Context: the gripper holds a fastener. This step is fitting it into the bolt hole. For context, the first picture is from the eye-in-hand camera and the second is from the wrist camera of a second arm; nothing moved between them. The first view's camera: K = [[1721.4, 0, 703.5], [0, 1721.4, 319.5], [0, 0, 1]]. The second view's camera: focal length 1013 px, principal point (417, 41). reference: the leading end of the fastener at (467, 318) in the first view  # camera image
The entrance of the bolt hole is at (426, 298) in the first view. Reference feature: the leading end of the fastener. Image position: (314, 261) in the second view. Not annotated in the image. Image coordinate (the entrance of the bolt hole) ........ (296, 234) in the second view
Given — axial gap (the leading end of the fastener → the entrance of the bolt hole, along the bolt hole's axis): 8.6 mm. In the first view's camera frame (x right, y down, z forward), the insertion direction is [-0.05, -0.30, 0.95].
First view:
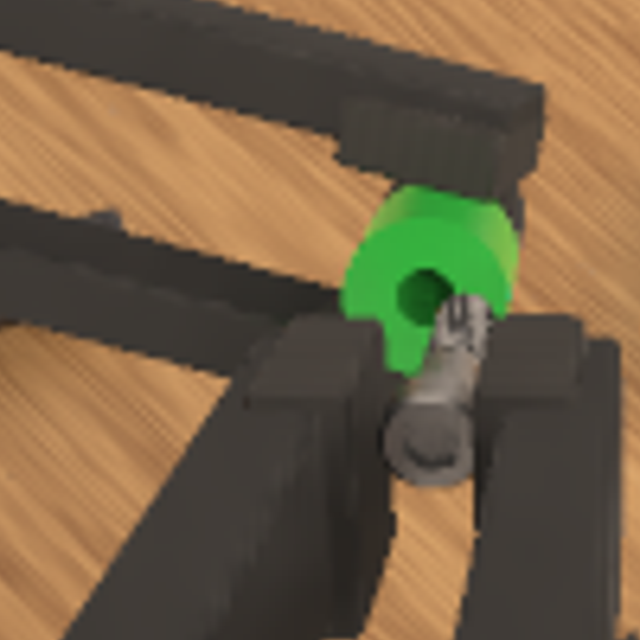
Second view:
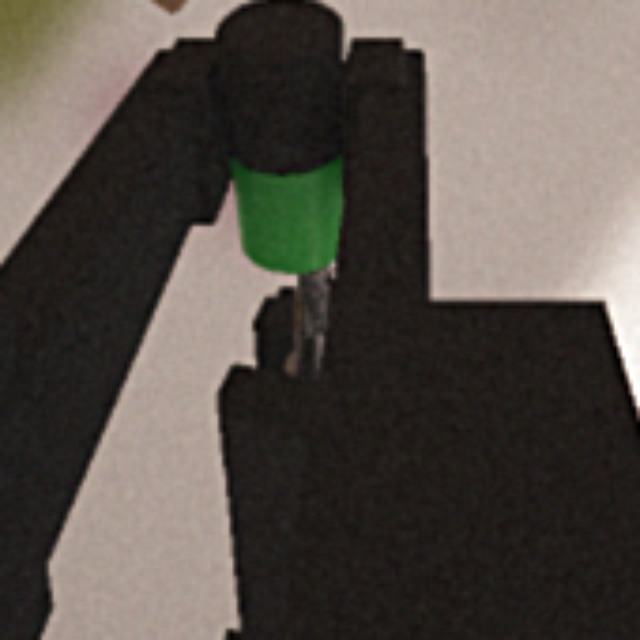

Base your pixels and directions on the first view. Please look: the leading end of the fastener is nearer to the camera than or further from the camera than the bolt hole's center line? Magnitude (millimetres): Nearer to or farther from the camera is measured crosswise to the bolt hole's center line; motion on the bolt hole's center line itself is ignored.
Nearer, 2.0 mm
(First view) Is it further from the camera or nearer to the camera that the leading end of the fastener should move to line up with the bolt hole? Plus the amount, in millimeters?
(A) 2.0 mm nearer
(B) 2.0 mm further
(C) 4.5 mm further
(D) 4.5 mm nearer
B
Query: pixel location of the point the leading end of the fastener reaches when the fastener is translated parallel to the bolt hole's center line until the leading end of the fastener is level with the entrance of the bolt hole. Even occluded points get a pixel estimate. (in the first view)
(474, 290)
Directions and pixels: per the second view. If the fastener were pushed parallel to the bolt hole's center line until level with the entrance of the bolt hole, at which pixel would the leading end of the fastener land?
(311, 214)
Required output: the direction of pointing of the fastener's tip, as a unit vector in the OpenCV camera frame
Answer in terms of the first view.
[-0.03, -0.37, 0.93]
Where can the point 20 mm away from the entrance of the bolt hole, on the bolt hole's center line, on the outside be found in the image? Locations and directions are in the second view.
(305, 342)
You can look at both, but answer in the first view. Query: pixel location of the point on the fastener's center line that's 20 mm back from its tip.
(439, 418)
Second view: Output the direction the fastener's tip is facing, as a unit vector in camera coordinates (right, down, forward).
[0.08, -0.86, -0.50]
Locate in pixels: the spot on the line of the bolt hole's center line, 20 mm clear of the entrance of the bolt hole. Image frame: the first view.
(400, 371)
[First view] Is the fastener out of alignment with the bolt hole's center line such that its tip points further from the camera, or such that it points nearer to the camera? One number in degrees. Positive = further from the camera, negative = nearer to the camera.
-4
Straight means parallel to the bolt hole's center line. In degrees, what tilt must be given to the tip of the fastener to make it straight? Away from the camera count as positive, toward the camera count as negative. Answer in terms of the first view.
+4°
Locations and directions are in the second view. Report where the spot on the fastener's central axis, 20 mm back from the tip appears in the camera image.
(311, 363)
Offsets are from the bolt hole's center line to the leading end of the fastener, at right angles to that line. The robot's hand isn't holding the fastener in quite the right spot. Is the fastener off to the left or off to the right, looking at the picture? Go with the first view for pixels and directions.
It's off to the right.
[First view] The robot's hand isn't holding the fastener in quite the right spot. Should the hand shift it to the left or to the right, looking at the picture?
It should shift it to the left.
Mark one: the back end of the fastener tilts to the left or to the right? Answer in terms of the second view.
left
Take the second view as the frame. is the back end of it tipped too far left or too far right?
left
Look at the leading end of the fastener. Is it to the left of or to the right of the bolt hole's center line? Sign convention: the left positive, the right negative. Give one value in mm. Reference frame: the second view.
-2.2
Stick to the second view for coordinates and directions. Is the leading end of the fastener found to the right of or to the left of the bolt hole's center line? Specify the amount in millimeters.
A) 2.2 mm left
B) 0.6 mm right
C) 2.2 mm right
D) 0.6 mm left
C
